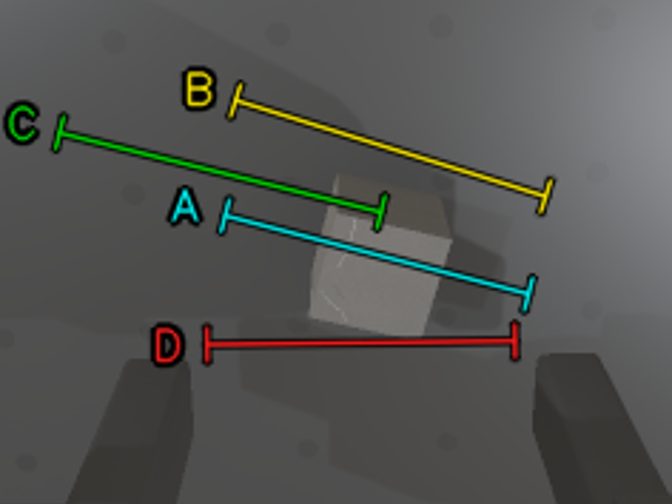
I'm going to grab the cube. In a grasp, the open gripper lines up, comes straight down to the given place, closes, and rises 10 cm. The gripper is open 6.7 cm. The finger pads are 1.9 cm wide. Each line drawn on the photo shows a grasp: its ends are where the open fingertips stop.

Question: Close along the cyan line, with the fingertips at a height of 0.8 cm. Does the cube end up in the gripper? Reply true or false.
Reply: true
